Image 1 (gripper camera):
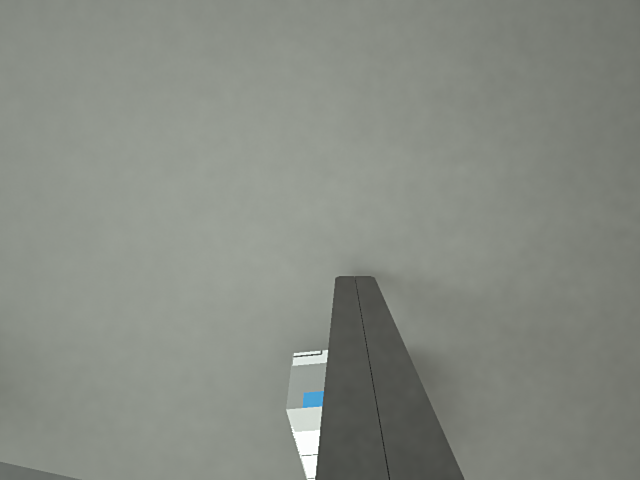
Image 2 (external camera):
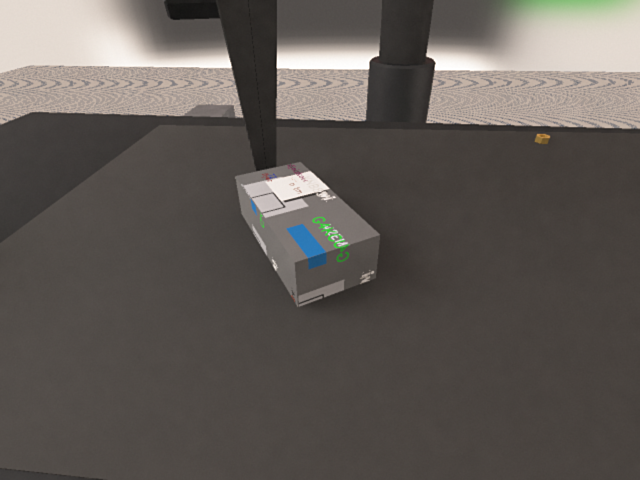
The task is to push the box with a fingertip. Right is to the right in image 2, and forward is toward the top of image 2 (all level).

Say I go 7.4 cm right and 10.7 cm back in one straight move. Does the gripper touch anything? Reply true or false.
true
